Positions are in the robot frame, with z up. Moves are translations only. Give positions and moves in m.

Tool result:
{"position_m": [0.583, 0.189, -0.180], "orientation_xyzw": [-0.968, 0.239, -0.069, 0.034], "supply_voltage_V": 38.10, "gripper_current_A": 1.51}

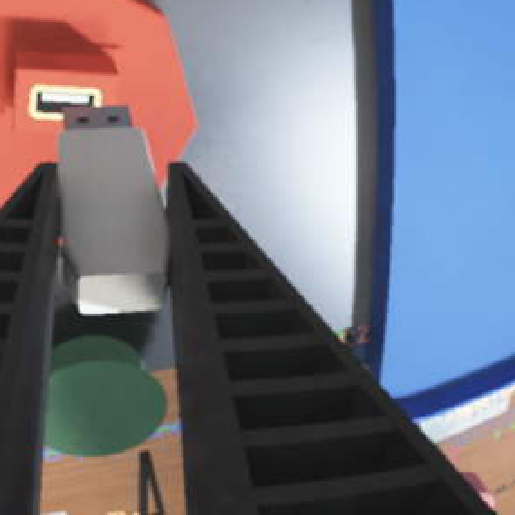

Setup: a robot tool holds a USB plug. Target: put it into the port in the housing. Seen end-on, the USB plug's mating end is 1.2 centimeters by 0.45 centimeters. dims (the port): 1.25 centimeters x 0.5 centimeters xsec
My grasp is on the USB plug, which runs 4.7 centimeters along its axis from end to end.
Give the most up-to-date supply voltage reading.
38.10 V
